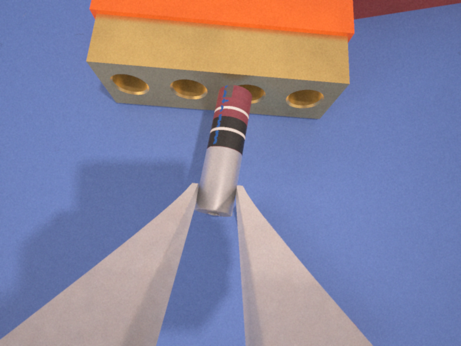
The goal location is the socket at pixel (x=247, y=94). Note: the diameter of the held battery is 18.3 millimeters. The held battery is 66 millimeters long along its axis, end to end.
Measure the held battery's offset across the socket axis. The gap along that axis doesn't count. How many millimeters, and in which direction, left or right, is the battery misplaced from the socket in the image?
6.5 mm, left

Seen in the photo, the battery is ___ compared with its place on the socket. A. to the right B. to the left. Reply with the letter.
B

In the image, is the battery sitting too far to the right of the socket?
No

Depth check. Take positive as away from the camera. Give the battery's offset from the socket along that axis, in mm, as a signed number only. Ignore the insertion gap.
-12.3

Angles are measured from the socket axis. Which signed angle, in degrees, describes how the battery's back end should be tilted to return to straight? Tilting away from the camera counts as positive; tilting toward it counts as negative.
+2°

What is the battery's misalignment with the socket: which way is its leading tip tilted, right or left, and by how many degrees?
Right, 6 degrees

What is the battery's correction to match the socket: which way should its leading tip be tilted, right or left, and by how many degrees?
Left, 6 degrees

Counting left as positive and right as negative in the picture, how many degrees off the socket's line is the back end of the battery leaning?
6°
